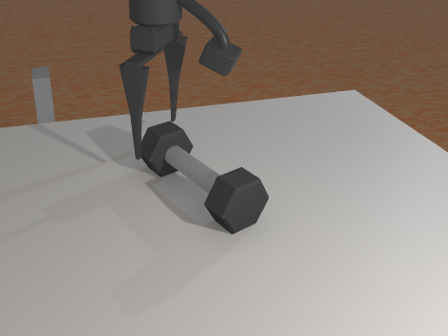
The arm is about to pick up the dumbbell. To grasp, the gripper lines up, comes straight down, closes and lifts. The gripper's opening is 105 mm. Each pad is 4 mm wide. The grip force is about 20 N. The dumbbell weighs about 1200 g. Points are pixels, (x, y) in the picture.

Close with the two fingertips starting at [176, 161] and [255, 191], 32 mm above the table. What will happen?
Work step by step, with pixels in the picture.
Way in: a finger hits the dumbbell at [256, 180].
Answer: A finger hits the dumbbell on the way in.
